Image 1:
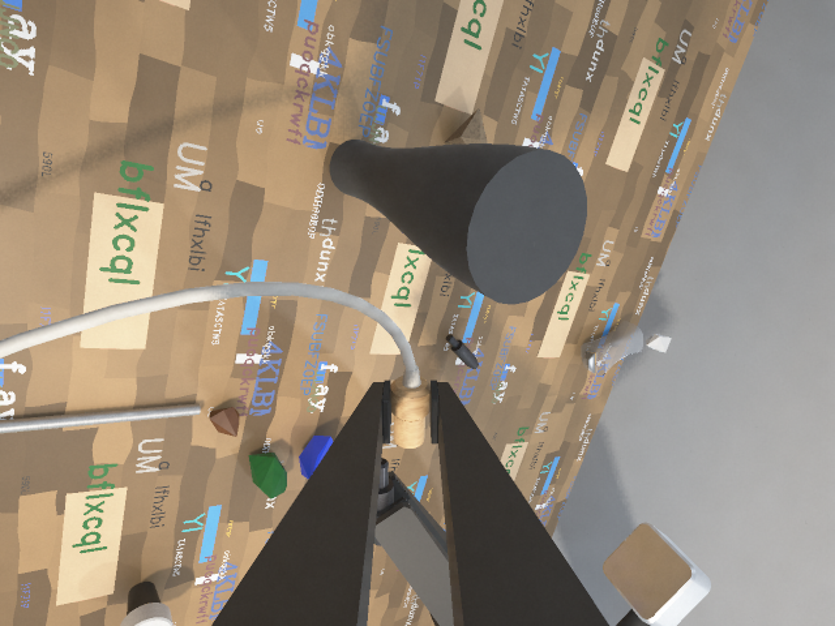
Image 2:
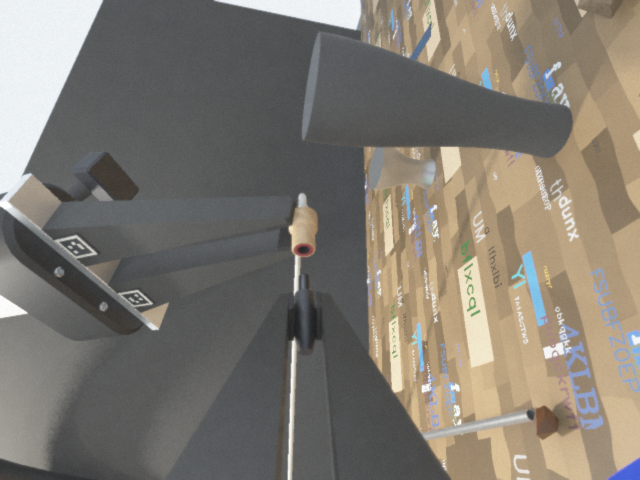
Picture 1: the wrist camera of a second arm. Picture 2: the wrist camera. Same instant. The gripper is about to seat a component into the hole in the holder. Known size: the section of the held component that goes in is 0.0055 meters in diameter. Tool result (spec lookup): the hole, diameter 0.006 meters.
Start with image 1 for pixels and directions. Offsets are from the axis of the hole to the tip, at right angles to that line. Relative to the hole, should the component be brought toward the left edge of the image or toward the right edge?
It should be brought toward the right edge.
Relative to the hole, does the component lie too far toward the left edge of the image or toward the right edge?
It lies too far toward the left edge.
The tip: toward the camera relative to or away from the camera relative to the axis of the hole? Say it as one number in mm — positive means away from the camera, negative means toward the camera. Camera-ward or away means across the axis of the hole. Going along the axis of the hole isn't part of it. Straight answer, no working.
-3
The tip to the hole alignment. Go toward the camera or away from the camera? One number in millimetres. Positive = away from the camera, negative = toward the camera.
3
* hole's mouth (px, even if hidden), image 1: (408, 439)
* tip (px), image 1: (380, 461)
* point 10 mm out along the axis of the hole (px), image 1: (407, 461)
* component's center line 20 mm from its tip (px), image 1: (380, 502)
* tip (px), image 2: (304, 276)
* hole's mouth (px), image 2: (303, 250)
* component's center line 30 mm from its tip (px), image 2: (305, 331)
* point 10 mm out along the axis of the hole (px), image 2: (303, 266)
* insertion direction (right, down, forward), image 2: [-0.04, -0.74, 0.67]
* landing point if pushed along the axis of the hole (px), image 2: (303, 263)
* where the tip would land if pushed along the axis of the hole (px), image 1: (381, 445)
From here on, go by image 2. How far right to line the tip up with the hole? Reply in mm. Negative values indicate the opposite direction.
0
